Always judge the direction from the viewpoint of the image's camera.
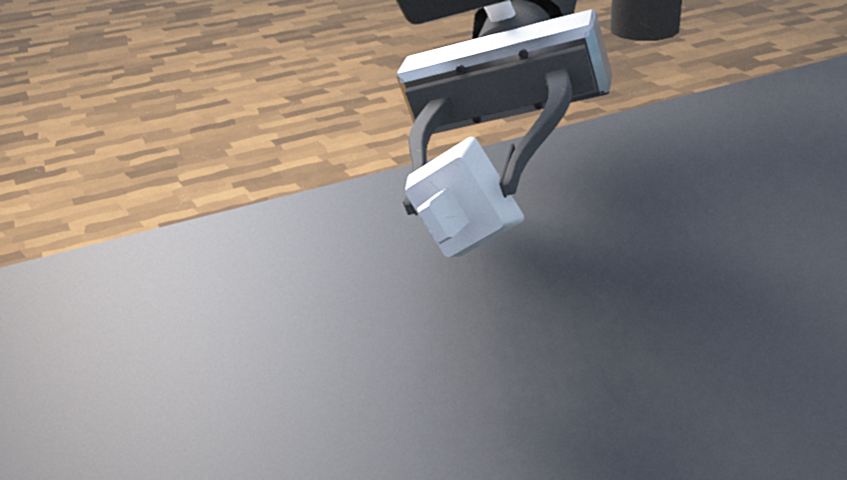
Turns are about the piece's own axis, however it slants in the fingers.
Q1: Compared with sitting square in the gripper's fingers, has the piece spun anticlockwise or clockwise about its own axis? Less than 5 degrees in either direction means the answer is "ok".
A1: Anticlockwise
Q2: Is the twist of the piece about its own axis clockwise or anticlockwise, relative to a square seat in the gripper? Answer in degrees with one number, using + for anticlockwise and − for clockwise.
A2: 18.9
